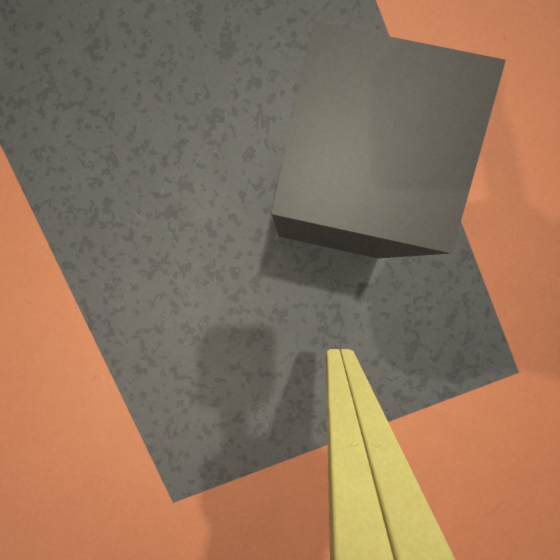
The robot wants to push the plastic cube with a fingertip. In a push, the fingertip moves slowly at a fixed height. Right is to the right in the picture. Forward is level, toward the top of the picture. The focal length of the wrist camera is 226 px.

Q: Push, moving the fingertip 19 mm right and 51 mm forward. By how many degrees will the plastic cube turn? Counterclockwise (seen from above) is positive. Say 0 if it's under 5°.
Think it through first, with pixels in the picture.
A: The push goes from [338, 353] to [390, 224].
In the picture, it goes mostly up.
The center of mass is at [355, 176]. Projected to the push's height, it's at [369, 159].
The push's line passes right of the center of mass.
Pushing up, right of the center of mass, turns it counterclockwise.
Answer: 10

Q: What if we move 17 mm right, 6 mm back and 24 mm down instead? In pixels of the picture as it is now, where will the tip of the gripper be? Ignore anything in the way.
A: [361, 347]

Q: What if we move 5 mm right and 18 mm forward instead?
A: [352, 309]

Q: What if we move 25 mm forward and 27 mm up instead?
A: [362, 301]

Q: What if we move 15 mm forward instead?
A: [339, 316]

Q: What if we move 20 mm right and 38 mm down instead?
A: [359, 327]

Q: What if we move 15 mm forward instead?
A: [339, 317]

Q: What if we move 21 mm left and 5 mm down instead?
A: [285, 347]
